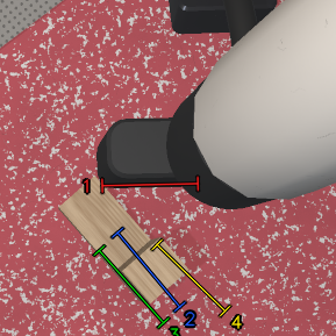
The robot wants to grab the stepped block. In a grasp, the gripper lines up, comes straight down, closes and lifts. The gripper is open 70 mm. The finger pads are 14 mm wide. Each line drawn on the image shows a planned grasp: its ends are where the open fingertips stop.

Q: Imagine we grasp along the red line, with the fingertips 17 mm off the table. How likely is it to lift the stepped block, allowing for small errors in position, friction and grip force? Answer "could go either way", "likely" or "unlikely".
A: unlikely
